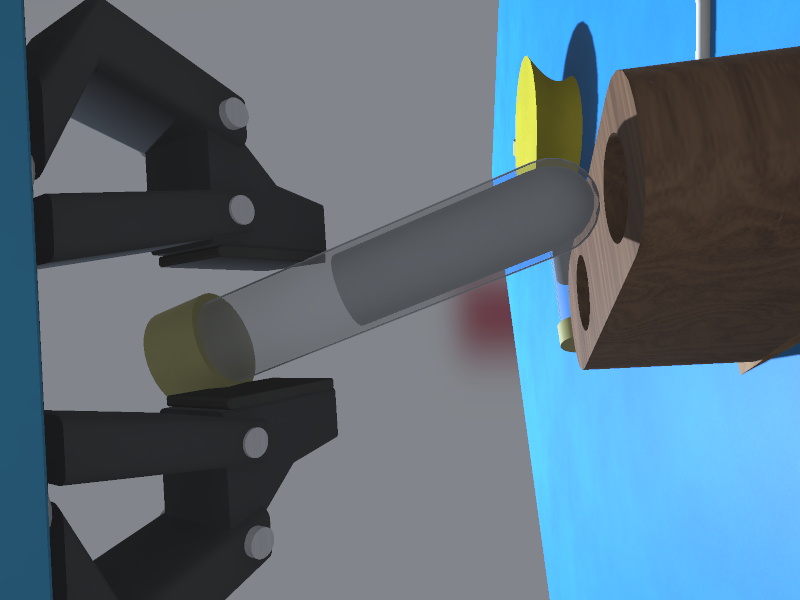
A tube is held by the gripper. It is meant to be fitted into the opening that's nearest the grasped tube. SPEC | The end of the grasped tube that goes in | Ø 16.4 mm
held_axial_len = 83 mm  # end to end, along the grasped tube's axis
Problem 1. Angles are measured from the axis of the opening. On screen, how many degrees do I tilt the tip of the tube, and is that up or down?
17.6°, down
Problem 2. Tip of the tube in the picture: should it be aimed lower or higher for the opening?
lower
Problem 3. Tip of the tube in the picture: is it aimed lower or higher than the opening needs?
higher
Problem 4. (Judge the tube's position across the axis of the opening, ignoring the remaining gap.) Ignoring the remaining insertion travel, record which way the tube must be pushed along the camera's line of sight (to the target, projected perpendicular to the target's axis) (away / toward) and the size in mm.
Toward, 1 mm
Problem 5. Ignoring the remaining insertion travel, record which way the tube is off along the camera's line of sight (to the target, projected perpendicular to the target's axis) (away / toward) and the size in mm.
Away, 1 mm
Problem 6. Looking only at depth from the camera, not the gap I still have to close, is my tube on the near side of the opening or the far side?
It's on the far side.
